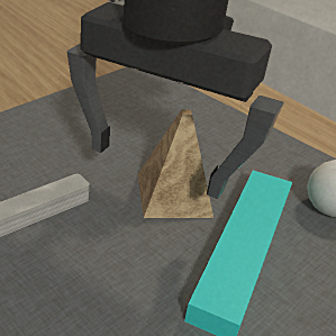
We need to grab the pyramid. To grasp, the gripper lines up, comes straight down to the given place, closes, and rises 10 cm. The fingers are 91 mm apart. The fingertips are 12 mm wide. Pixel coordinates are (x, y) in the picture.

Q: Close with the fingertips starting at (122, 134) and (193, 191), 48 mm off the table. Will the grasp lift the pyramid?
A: No
